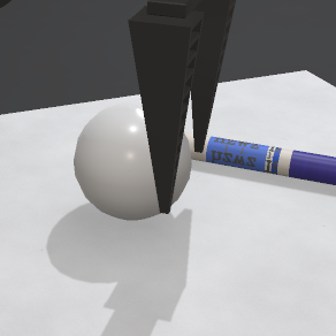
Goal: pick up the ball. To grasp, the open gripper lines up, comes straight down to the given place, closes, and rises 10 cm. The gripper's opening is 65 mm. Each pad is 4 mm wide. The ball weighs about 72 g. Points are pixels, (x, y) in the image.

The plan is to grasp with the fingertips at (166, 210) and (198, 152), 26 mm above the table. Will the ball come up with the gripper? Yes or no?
No
